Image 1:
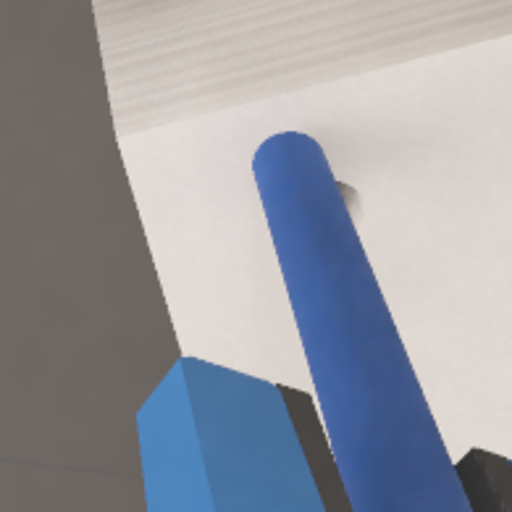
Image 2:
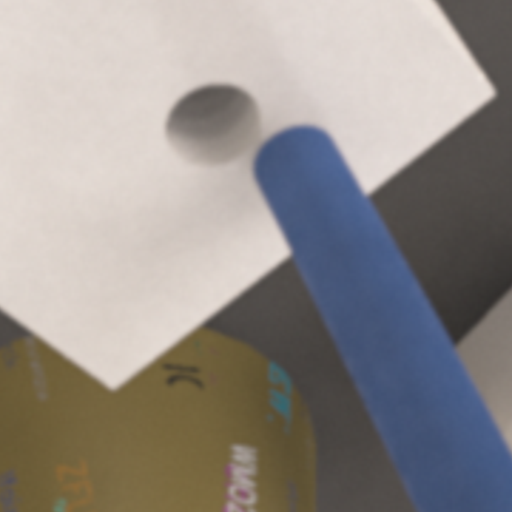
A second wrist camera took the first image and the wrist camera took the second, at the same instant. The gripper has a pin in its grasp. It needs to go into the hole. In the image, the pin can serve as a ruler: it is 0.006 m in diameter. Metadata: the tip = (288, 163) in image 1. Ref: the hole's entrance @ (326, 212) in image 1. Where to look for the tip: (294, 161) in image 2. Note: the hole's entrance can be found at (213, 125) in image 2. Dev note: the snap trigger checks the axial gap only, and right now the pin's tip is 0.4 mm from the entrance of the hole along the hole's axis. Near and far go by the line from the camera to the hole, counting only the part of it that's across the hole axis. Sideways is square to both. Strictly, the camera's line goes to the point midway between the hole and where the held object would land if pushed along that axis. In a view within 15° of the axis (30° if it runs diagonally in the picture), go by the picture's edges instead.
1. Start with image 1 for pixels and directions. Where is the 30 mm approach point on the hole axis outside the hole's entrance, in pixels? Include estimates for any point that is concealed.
(434, 463)

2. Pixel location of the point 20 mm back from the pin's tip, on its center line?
(332, 289)

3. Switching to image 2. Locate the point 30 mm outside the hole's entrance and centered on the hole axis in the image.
(329, 452)

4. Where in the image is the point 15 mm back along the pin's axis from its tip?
(374, 309)

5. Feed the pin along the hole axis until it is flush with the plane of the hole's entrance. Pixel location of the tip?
(293, 157)

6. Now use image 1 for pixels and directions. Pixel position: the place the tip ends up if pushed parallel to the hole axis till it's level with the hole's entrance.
(287, 161)

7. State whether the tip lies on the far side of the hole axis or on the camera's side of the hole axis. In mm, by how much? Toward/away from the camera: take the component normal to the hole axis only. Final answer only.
6.2 mm to the camera's side

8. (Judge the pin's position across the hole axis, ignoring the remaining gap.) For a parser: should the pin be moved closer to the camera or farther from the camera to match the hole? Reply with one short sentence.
It should be moved farther from the camera.

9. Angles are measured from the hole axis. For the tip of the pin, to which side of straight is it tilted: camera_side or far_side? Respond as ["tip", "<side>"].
["tip", "far_side"]

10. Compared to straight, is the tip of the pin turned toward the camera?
No

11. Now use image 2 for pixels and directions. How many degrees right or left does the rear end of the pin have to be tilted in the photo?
4° left.
